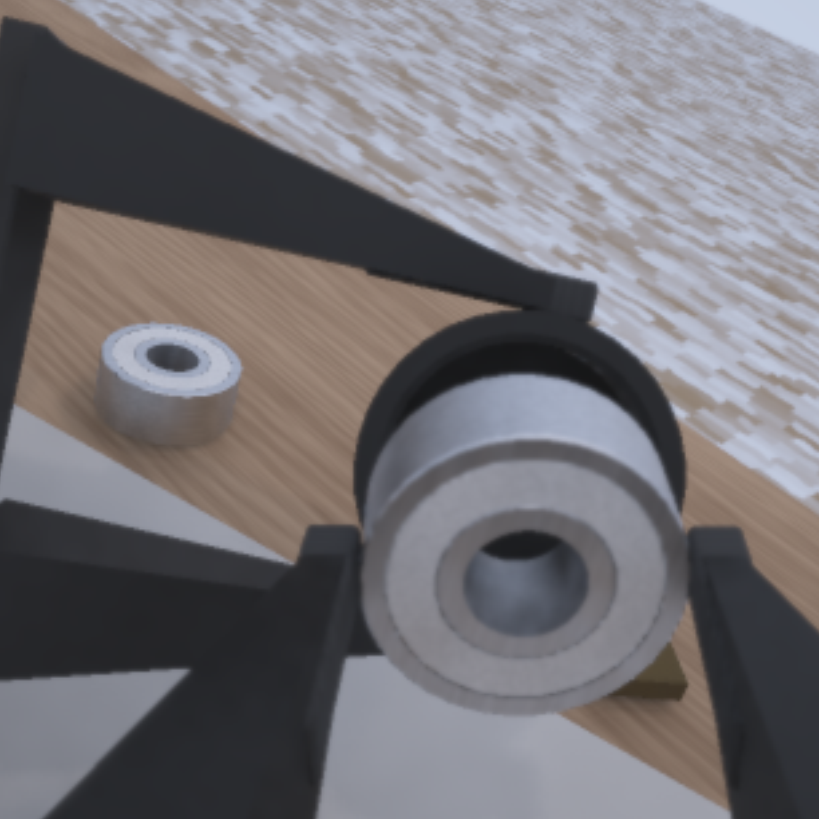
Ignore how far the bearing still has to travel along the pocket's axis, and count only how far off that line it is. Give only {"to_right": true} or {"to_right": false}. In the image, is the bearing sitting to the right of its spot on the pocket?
{"to_right": false}
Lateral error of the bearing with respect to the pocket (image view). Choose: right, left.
Left
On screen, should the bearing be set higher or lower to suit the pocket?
higher
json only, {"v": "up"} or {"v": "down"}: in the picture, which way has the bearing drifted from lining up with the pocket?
{"v": "down"}
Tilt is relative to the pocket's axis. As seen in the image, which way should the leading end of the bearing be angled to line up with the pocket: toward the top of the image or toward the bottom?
bottom
